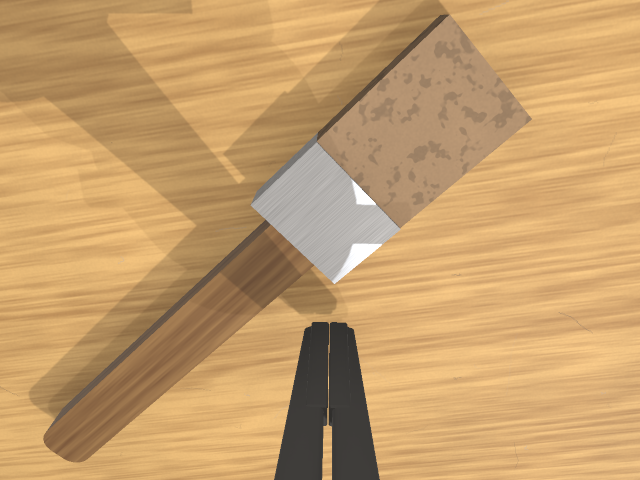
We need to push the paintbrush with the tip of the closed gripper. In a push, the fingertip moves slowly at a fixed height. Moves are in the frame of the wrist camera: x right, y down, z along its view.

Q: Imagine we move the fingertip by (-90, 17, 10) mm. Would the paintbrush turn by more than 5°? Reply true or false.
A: true

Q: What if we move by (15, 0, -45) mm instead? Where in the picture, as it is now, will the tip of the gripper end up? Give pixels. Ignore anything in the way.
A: (395, 364)
